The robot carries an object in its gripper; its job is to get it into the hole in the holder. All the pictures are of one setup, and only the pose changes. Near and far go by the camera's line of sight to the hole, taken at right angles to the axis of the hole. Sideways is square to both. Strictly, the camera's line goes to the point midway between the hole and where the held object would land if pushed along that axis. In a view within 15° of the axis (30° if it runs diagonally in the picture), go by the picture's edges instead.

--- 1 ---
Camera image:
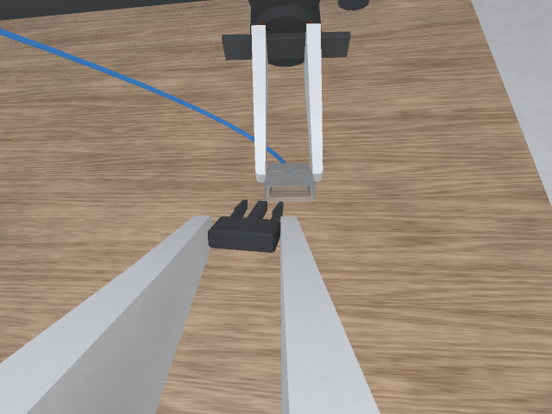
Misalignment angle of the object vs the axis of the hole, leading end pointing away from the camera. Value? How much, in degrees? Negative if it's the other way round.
-2
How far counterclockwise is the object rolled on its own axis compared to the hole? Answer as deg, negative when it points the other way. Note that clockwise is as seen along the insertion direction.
-2
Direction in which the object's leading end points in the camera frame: [0.16, -0.32, 0.93]

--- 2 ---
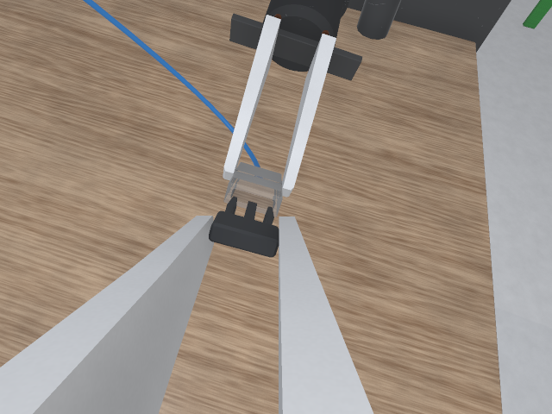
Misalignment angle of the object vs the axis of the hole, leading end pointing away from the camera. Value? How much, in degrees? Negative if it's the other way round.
0
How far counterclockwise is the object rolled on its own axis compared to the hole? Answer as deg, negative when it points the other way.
0
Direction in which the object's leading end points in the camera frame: [0.00, -0.31, 0.95]

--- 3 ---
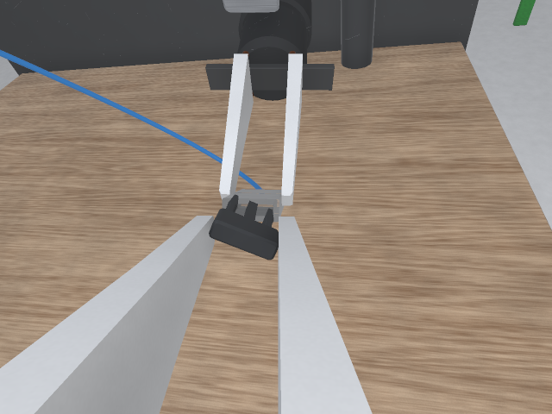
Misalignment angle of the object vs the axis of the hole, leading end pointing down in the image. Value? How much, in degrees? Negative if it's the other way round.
-10
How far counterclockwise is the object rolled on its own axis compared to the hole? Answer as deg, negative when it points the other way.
-23
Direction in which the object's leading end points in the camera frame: [0.00, -0.31, 0.95]

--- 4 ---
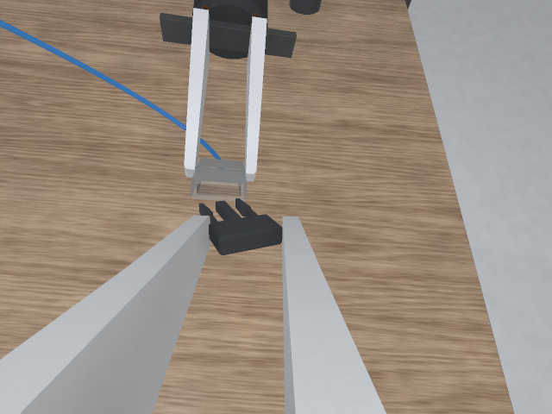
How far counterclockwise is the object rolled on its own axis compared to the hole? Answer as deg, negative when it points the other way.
6
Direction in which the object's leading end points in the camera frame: [-0.43, -0.32, 0.84]

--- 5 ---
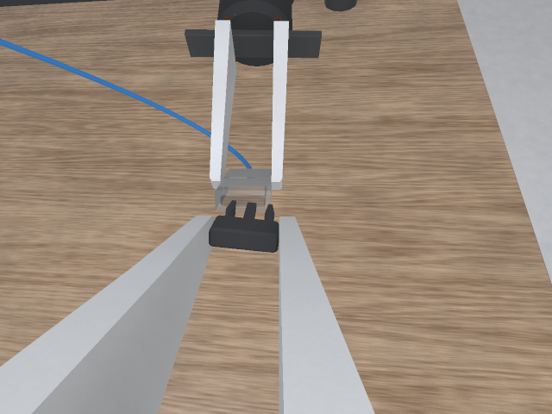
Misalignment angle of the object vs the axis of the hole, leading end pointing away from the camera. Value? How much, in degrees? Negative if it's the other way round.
1
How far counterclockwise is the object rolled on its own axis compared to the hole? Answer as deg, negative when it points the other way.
-6
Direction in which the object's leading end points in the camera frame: [0.00, -0.30, 0.96]

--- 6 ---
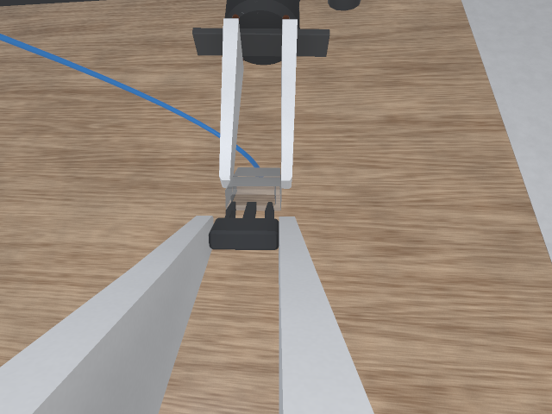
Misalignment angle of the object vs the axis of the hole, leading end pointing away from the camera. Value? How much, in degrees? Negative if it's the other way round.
0
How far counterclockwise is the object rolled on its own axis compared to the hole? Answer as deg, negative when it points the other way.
0
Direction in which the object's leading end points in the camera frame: [0.00, -0.31, 0.95]

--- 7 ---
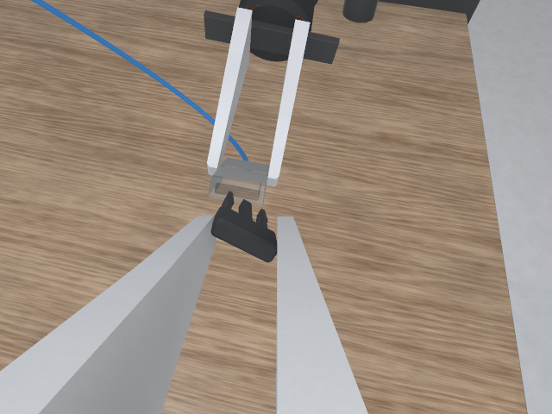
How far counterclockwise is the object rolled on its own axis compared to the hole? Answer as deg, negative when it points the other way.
-21
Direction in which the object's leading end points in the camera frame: [-0.09, -0.33, 0.94]

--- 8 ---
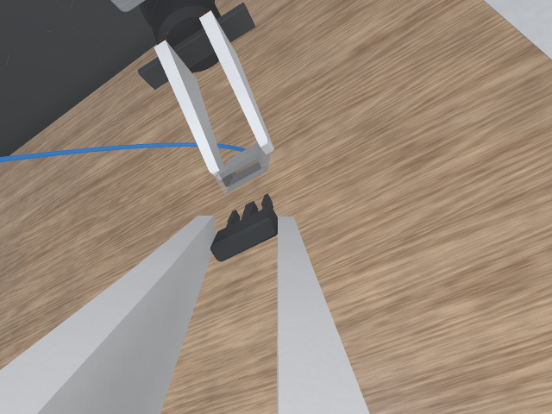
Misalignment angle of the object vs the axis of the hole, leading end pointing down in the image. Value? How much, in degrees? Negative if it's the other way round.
0
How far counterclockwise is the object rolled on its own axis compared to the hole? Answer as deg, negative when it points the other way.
-2
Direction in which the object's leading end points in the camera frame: [0.00, -0.30, 0.95]
